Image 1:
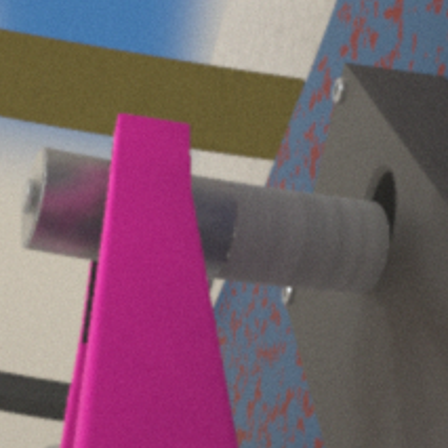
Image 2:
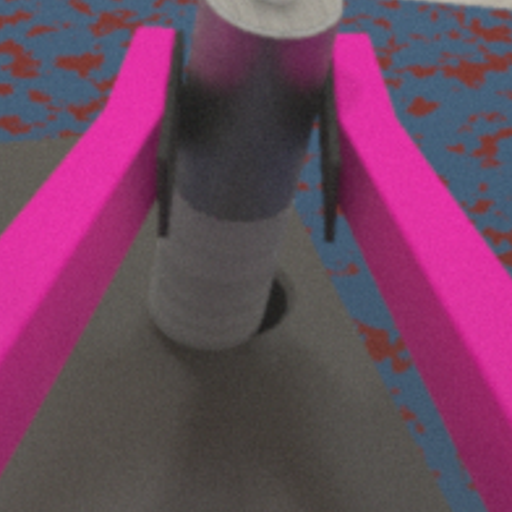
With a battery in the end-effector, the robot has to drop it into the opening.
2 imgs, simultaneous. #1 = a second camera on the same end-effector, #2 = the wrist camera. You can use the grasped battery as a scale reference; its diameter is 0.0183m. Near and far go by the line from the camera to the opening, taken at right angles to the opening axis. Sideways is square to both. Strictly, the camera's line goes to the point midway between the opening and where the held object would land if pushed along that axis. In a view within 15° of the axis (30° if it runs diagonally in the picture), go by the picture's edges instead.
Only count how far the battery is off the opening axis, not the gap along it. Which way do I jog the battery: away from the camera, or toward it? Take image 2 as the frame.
away
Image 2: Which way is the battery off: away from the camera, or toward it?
toward
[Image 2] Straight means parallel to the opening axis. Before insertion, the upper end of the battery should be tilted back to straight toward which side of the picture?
Left
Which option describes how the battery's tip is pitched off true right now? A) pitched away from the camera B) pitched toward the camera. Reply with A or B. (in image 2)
A
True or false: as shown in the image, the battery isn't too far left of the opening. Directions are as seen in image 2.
False
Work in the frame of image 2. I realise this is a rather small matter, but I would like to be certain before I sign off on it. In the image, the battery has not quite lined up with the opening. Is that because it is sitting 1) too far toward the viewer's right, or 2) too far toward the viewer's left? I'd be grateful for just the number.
2
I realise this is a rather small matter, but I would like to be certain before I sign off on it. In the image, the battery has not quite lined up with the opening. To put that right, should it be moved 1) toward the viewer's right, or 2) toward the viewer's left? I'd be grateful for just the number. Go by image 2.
1
